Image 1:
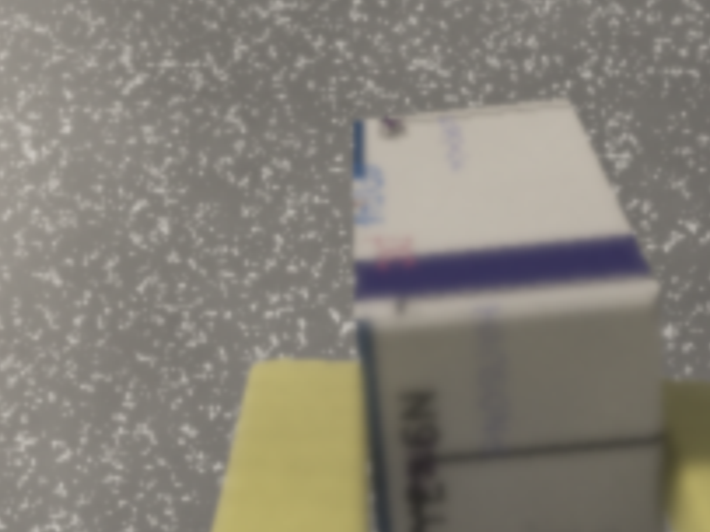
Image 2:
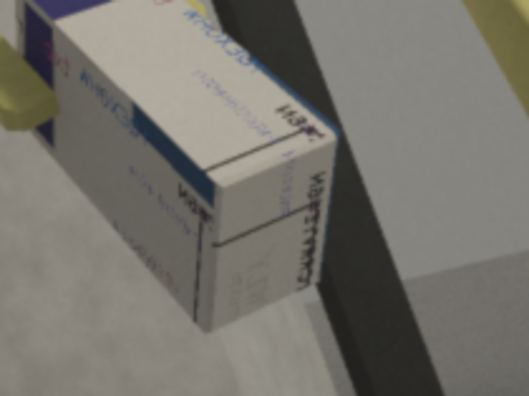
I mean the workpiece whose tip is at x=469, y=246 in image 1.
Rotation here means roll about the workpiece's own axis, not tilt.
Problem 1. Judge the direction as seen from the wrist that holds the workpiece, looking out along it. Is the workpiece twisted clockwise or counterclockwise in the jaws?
counterclockwise

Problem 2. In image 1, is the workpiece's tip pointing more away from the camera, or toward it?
away

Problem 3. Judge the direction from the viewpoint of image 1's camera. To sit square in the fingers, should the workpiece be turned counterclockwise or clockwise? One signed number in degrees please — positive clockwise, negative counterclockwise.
8.8
